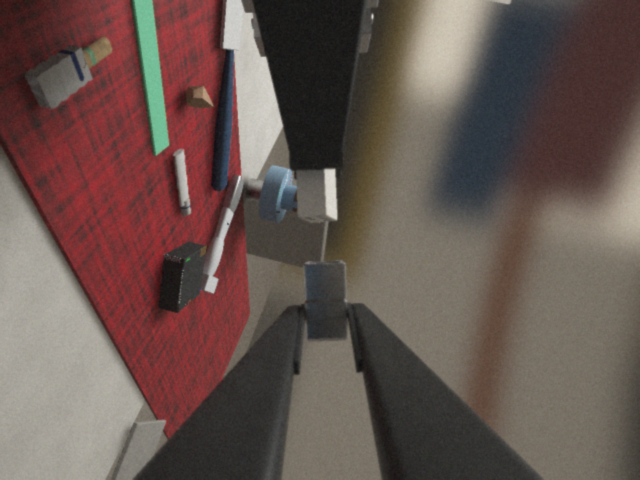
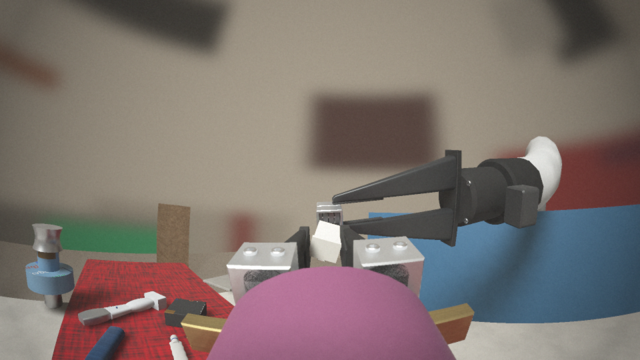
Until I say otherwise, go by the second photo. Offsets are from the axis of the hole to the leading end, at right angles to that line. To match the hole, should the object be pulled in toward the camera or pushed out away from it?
Pulled in
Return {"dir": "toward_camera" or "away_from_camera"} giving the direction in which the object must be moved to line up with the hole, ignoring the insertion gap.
{"dir": "toward_camera"}
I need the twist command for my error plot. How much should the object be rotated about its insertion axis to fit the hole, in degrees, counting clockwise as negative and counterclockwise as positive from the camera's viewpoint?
17°
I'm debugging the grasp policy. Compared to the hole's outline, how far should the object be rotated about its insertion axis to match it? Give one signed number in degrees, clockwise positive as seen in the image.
-17°
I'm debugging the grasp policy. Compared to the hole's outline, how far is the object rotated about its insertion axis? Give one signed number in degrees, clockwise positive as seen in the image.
17°
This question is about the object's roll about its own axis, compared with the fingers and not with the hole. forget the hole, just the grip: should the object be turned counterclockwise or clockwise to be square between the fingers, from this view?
counterclockwise
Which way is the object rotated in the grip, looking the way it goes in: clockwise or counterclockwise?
clockwise
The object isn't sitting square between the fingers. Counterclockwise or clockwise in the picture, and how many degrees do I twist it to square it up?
Counterclockwise, 17°
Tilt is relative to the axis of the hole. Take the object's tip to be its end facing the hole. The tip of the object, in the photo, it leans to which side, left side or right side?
right
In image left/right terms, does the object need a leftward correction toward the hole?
No
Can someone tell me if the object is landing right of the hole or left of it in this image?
It's landing left of it.
